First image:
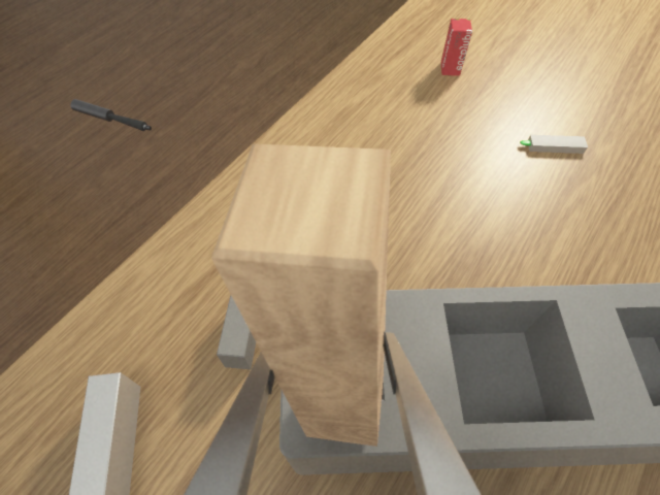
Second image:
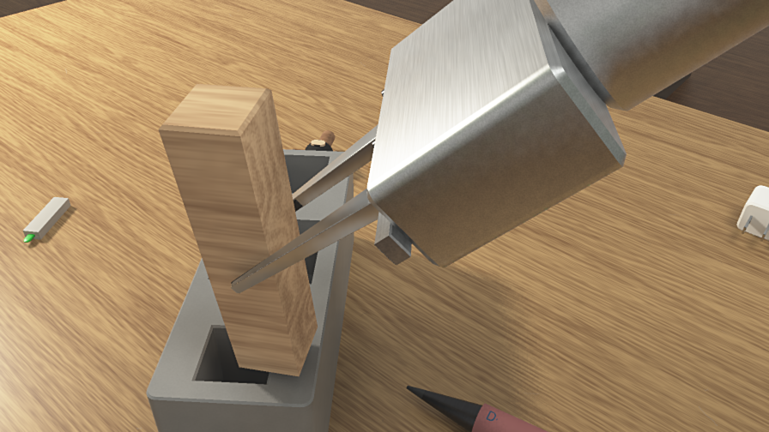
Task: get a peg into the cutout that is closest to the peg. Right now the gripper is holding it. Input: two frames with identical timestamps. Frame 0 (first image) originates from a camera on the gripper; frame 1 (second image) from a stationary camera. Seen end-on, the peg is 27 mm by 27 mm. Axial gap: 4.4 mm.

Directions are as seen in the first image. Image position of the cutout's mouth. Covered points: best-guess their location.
[343, 362]
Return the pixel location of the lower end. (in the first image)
[346, 406]
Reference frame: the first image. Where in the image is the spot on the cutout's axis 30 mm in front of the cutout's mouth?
[344, 337]
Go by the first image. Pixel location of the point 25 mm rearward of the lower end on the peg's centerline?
[342, 385]
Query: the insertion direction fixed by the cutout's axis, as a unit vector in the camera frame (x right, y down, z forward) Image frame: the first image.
[0.00, 0.52, 0.85]
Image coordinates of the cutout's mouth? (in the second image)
[238, 353]
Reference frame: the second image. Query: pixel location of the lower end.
[279, 348]
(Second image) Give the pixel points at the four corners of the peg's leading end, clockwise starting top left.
[263, 322], [314, 330], [297, 375], [243, 366]
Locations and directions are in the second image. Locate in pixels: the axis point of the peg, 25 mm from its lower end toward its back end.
[270, 310]
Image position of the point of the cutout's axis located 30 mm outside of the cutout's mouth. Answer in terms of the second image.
[230, 305]
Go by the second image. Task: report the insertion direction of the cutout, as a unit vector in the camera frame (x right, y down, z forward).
[-0.02, 0.80, 0.60]
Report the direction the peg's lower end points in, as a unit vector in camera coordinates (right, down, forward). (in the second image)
[0.06, 0.75, 0.66]
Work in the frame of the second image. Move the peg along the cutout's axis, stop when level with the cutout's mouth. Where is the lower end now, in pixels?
[280, 354]
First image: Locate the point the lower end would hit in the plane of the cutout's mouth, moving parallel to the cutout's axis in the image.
[346, 408]
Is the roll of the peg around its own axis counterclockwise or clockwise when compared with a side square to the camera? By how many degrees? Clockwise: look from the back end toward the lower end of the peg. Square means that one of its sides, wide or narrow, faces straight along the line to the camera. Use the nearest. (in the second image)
31° clockwise
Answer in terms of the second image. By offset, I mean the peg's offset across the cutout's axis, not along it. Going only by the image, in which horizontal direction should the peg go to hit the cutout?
Leftward
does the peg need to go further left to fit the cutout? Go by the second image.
yes
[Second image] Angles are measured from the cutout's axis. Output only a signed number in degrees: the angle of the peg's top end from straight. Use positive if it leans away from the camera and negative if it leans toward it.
-3
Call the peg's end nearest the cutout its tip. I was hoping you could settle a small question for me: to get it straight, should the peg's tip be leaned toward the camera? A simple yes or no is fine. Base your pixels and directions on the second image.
Yes
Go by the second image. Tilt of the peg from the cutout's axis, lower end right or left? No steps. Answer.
Right
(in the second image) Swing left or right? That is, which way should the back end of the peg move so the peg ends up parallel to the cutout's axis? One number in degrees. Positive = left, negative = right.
-5
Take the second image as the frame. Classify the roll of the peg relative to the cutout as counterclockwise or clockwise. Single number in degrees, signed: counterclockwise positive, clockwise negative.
-10
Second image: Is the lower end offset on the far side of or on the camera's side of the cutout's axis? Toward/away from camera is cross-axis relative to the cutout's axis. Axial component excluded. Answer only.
Camera's side
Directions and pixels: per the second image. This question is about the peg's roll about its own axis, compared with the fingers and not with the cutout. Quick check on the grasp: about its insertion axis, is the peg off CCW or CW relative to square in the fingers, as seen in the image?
CW
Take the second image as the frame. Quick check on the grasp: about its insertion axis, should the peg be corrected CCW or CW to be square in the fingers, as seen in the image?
CCW
